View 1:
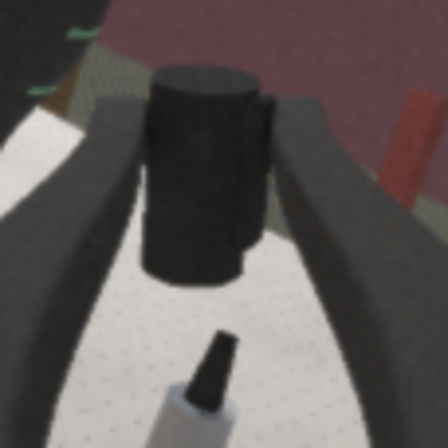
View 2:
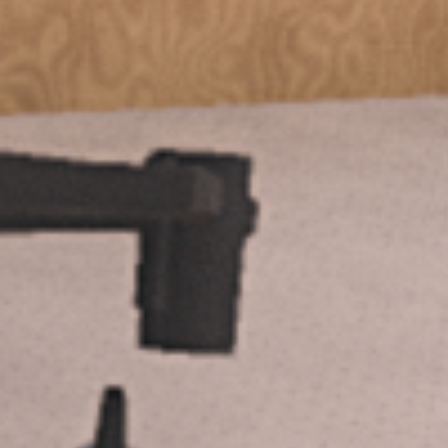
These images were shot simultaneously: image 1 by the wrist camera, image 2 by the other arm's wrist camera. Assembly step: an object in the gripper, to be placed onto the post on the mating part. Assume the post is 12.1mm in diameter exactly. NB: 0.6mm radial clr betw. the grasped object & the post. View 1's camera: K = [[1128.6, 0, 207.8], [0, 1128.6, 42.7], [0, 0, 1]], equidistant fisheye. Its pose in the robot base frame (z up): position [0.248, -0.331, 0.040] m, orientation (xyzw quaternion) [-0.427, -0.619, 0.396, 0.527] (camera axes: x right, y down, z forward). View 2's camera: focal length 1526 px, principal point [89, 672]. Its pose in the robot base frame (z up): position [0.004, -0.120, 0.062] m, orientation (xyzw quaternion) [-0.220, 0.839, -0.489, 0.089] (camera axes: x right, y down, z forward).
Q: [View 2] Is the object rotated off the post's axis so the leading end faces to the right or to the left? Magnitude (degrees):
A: right, 1°
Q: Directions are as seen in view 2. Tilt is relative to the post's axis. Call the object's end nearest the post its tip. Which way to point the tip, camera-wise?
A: Away from the camera.
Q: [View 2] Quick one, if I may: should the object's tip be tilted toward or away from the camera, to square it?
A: Away
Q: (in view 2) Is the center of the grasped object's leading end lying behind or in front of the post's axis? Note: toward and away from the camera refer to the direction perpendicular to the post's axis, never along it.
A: behind
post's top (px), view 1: [227, 336]
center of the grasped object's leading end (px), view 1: [191, 267]
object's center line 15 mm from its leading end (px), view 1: [198, 172]
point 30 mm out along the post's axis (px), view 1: [297, 140]
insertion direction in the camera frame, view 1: [-0.31, 0.94, 0.13]
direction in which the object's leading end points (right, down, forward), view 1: [-0.07, 0.97, 0.23]
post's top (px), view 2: [114, 389]
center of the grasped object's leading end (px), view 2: [185, 351]
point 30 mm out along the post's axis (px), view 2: [130, 188]
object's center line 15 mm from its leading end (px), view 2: [193, 250]
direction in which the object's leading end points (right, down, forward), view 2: [-0.07, 0.96, 0.26]
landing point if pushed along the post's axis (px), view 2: [181, 385]
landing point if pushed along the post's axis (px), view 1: [180, 300]
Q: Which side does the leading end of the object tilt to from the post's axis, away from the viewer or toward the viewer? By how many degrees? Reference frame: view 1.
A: away, 7°
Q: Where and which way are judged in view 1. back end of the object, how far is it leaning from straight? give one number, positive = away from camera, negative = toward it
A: -7°
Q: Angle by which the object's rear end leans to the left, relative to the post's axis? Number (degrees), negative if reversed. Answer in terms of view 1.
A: 13
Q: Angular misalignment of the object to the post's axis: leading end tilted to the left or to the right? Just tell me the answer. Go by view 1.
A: right
